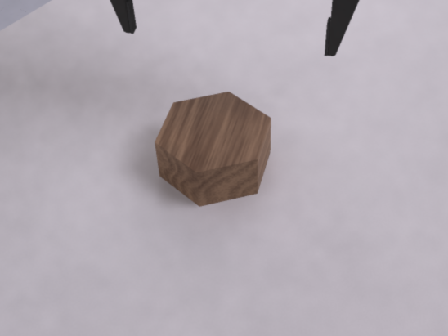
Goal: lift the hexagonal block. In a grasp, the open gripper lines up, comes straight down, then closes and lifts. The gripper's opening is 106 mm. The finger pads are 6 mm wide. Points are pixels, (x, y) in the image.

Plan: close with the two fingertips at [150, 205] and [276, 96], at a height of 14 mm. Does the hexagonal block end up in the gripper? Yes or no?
Yes
